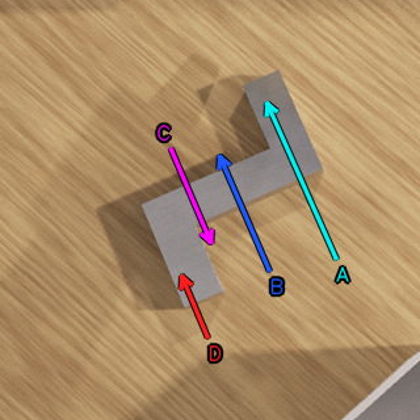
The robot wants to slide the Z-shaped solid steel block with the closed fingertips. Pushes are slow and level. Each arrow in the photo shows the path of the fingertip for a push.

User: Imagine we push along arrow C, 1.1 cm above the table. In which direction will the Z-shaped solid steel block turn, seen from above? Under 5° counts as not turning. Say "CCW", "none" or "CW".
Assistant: CCW

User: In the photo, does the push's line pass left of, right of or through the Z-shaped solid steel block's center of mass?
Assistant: Left of it

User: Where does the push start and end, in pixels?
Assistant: From (171, 149) to (210, 242)
